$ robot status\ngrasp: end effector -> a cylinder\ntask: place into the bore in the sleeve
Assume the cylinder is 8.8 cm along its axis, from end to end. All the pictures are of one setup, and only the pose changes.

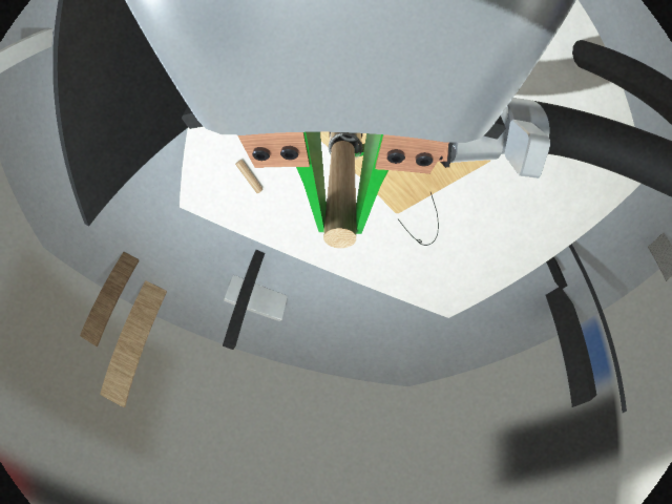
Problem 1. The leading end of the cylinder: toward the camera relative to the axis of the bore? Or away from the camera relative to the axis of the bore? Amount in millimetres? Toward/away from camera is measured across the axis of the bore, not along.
0.4 mm away

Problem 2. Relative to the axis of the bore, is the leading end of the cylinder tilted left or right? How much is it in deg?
1 degree left

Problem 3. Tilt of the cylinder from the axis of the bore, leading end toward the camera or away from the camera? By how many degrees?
8 degrees toward

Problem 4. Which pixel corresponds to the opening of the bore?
(345, 148)

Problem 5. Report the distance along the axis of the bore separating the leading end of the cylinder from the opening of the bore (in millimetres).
3.4

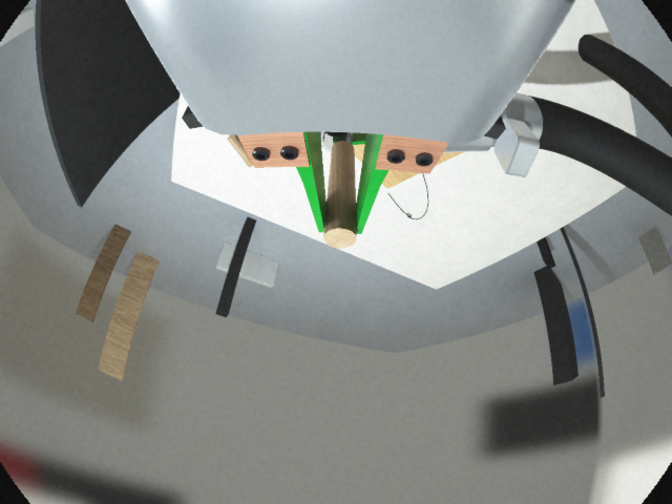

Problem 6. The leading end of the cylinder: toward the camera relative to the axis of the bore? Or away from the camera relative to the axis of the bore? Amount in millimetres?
2.4 mm away

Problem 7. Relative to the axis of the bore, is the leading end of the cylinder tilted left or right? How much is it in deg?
0 degrees

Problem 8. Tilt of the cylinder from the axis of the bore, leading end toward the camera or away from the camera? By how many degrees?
0 degrees

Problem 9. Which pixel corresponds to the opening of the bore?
(335, 140)

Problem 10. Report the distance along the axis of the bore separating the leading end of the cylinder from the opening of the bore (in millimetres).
11.8

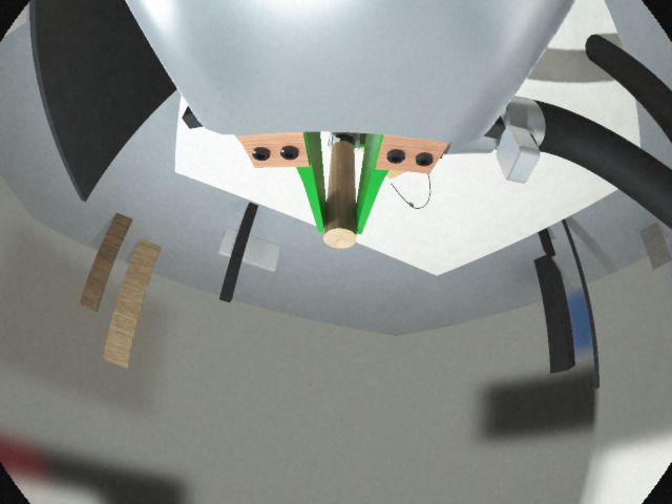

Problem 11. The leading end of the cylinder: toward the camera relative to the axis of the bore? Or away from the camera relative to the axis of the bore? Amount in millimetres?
5.5 mm toward

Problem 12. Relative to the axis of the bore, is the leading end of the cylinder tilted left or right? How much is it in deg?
0 degrees

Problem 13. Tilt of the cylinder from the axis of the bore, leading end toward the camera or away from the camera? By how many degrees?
4 degrees away

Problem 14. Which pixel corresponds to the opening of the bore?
(344, 145)

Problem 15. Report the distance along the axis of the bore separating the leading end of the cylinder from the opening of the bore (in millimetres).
15.0

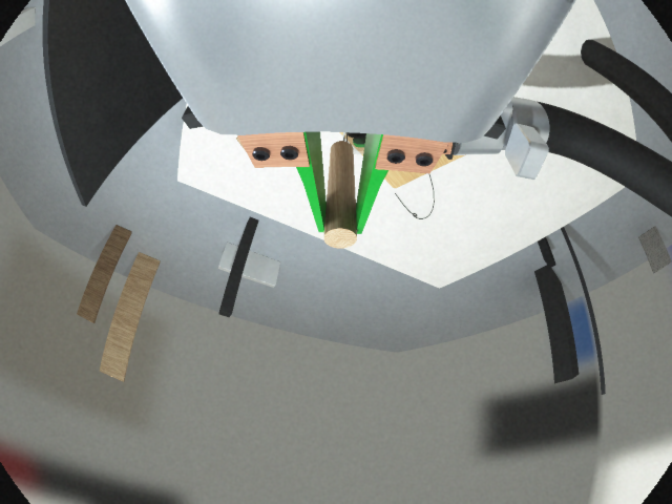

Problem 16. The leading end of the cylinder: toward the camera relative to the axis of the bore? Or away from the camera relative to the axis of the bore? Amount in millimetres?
2.6 mm toward

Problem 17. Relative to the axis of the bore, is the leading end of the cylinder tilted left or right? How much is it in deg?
1 degree left

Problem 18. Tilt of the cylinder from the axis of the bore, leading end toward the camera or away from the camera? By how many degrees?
0 degrees

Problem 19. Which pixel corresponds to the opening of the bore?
(359, 141)

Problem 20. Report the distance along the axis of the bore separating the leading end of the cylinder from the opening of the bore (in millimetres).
17.6

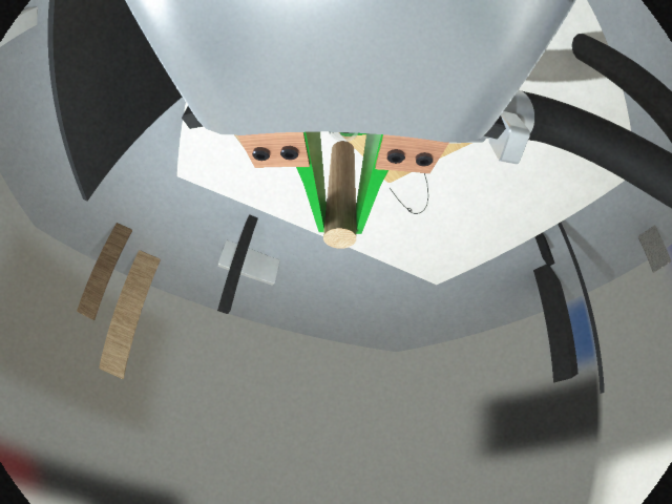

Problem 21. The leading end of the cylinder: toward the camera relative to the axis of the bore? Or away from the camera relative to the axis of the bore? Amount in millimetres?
0.0 mm

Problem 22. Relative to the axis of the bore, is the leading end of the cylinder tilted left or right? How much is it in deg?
0 degrees

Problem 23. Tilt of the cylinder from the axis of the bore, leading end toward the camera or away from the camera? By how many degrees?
0 degrees

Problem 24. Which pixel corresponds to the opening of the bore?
(343, 129)

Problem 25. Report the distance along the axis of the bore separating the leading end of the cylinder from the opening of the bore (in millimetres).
35.7

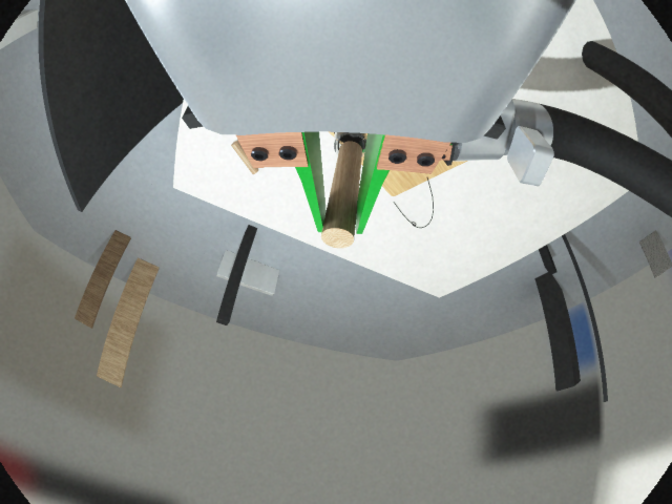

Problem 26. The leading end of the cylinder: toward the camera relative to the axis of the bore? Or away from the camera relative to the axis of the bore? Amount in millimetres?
2.0 mm away

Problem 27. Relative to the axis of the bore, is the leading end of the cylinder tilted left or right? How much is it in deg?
5 degrees right

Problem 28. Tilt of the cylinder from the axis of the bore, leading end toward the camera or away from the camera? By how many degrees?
2 degrees toward

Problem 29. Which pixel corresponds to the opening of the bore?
(351, 147)

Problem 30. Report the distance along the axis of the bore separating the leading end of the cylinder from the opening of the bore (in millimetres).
2.7

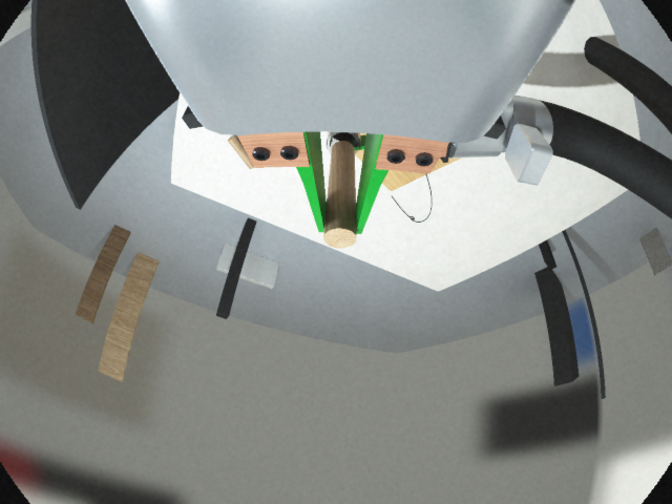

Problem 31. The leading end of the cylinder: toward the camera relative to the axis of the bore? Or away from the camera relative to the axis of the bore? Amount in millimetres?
4.8 mm away

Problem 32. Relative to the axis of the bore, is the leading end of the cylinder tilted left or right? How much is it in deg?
0 degrees

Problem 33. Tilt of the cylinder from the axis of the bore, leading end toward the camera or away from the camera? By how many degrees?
0 degrees

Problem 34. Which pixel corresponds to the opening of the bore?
(343, 145)

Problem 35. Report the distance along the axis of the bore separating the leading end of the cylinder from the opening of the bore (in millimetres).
0.3

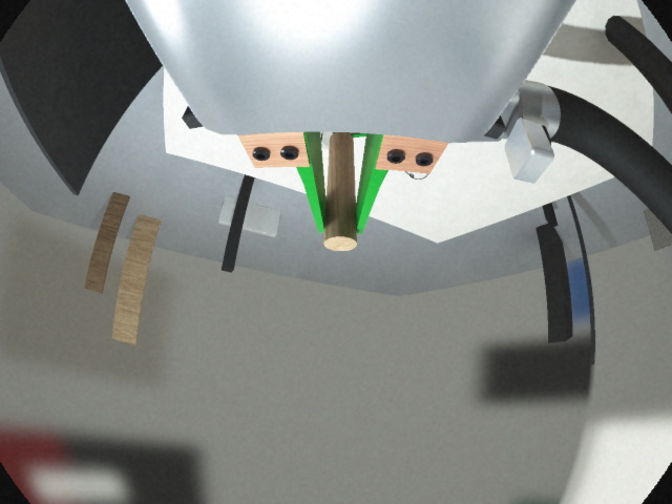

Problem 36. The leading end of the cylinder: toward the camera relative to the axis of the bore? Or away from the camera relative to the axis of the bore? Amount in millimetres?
0.2 mm toward

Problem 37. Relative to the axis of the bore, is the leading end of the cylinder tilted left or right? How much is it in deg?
0 degrees

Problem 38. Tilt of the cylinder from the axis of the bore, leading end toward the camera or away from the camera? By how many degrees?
4 degrees away

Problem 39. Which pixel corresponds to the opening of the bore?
(335, 139)

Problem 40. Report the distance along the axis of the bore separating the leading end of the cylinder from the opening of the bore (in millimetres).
0.9
